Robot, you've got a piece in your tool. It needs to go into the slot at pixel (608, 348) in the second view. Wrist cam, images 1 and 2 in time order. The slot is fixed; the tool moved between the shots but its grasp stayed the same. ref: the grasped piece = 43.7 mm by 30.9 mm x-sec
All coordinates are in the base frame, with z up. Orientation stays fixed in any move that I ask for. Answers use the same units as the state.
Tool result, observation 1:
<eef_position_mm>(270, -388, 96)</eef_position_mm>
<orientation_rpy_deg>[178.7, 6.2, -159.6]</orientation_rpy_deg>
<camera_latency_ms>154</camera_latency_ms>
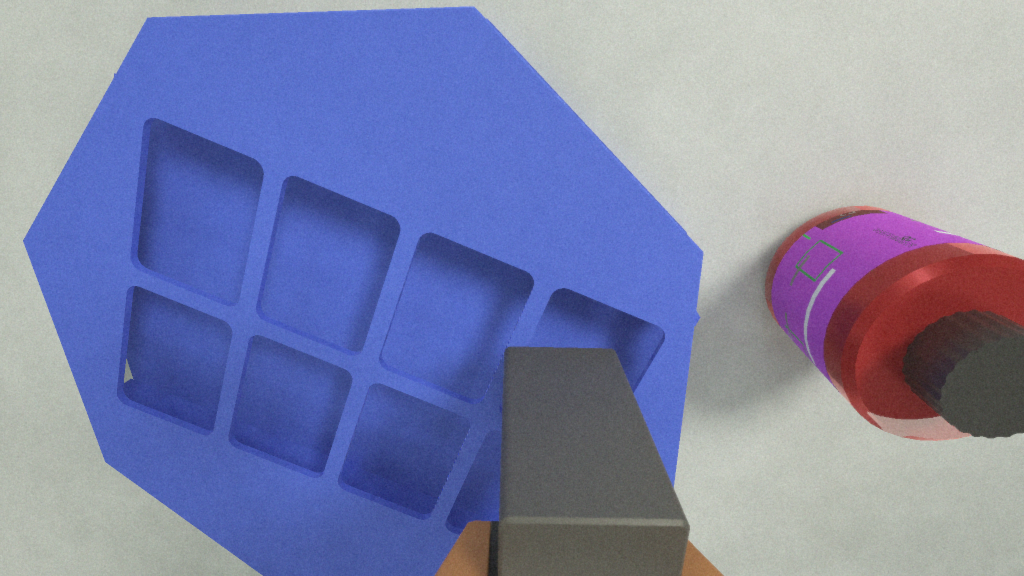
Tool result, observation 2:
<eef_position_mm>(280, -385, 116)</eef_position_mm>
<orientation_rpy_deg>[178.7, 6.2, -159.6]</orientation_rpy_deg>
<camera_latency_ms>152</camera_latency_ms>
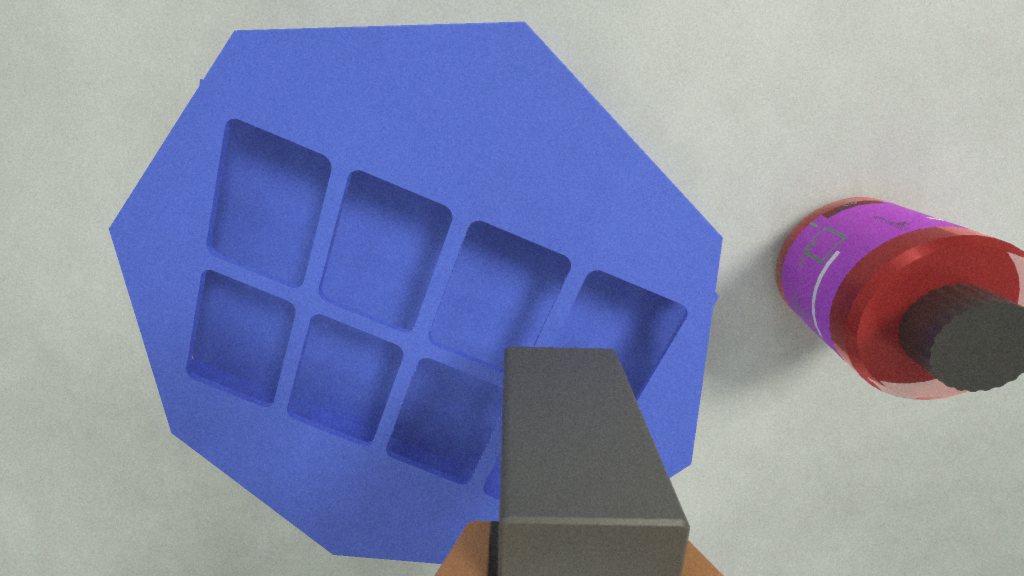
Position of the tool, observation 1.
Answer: (270, -388, 96)
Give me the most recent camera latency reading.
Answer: 152 ms
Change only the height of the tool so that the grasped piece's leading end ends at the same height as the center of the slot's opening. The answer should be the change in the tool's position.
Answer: (0, 0, -28)
